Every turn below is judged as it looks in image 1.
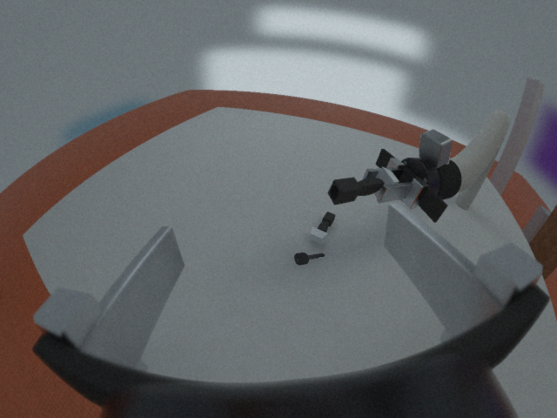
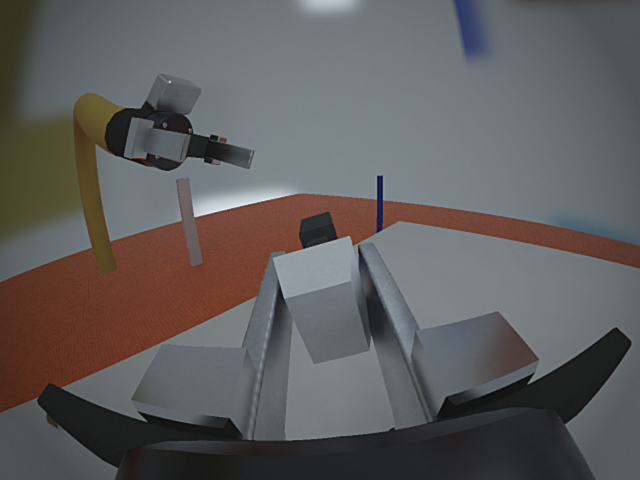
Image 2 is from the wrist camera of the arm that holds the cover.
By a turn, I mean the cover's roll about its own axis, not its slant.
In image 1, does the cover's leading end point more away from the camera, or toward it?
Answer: Toward

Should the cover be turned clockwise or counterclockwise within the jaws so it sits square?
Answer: Counterclockwise

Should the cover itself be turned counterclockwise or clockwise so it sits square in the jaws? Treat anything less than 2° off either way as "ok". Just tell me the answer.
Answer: Counterclockwise
